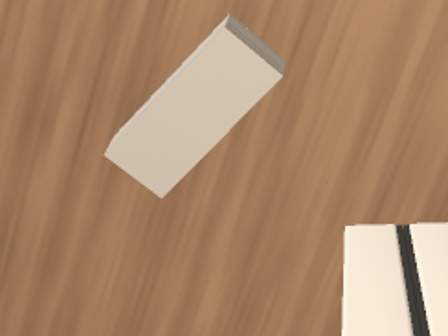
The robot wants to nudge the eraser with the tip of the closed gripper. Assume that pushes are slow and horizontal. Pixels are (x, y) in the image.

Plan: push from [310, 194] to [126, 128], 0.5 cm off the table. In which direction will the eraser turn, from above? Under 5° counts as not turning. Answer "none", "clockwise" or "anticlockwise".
clockwise

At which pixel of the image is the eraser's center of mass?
[195, 107]

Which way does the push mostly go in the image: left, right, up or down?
left
